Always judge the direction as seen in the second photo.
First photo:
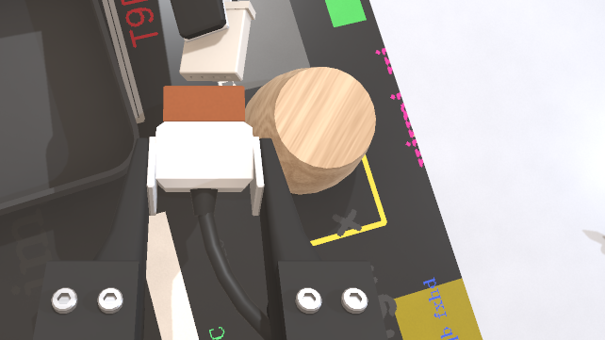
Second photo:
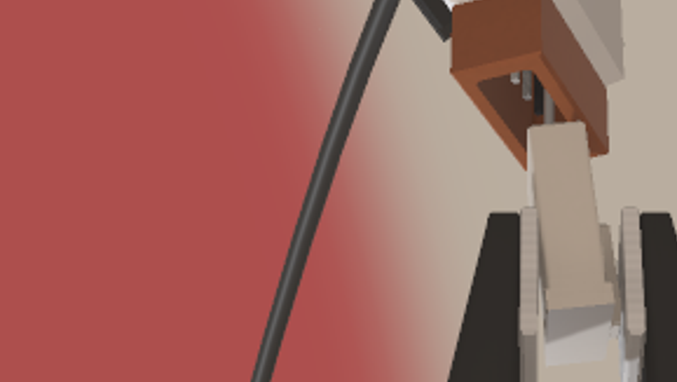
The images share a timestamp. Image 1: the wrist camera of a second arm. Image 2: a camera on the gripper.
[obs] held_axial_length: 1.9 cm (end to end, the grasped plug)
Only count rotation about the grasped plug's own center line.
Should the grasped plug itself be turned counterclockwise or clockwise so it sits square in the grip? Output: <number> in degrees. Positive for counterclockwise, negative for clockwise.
+0.4
